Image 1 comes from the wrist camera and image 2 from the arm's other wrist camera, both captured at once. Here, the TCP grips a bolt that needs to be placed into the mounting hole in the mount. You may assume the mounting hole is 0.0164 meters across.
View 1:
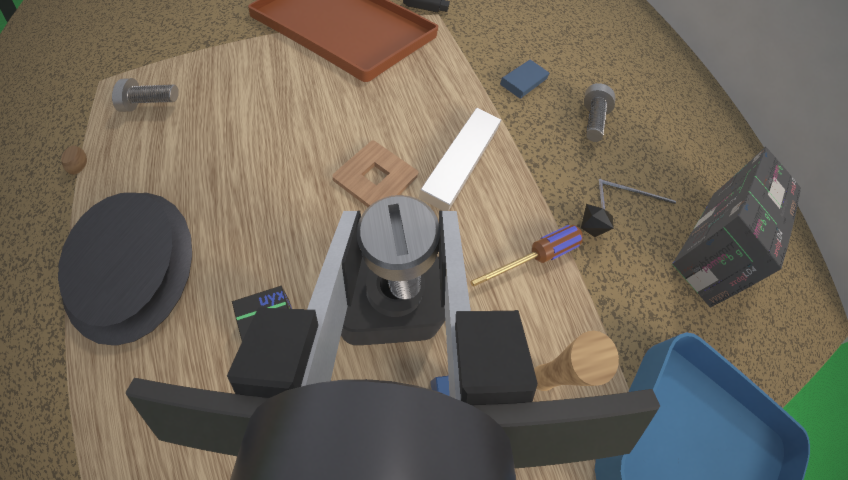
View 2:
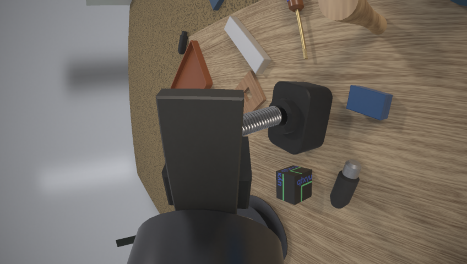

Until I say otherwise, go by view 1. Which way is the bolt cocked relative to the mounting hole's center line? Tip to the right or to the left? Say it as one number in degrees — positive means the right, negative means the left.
7

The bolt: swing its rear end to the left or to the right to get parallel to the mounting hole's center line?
Right

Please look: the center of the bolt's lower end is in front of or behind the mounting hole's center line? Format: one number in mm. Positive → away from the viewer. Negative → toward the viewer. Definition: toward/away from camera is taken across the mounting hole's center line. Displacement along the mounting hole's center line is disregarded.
-3.2

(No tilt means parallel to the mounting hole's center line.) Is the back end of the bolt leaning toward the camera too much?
Yes

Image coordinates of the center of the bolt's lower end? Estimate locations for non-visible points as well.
(405, 284)

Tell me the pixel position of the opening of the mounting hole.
(395, 283)

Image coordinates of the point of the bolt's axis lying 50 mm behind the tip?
(399, 242)

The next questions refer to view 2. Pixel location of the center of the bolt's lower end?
(275, 115)

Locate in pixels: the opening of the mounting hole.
(279, 116)

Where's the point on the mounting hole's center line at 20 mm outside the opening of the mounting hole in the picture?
(261, 119)

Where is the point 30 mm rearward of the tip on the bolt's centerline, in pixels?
(245, 124)

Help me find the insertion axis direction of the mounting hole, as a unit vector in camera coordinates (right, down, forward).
[0.83, -0.13, 0.55]

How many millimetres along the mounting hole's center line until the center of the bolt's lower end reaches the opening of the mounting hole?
9.5 mm

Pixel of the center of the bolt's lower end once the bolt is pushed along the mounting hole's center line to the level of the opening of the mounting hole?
(283, 114)

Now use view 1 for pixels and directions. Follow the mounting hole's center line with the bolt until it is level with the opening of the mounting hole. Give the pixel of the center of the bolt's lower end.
(403, 291)
